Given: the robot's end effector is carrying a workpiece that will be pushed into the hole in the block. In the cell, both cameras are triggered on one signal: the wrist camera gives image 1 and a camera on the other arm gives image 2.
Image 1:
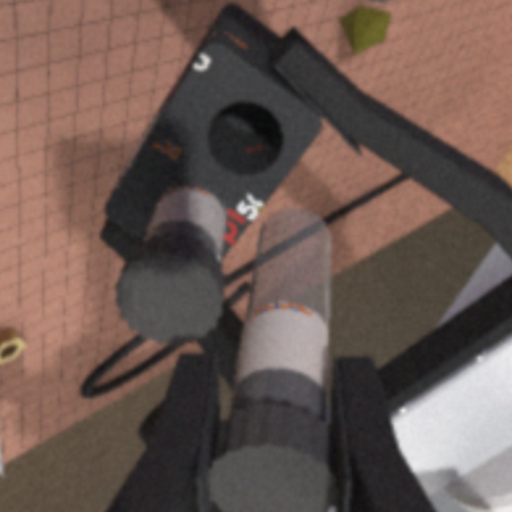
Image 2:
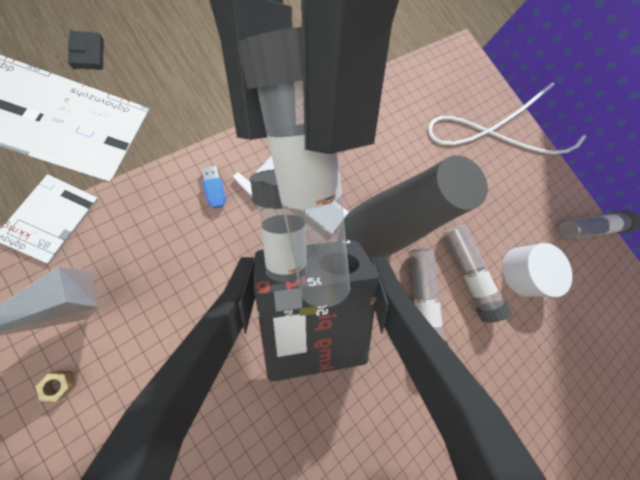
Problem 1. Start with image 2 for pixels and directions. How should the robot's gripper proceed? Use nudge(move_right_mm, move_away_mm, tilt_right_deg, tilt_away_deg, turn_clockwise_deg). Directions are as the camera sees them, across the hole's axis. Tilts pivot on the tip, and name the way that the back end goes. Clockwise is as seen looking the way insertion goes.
nudge(6.3, 30.9, 7, 3, 0)
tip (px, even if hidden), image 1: (294, 237)
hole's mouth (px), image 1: (245, 139)
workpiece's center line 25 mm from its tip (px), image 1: (289, 288)
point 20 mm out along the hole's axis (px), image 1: (241, 164)
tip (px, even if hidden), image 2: (325, 290)
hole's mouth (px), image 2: (339, 263)
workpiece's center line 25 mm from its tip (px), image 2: (318, 242)
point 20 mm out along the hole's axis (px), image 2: (340, 230)
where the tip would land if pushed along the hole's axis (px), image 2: (325, 301)
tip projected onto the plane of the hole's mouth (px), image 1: (294, 228)
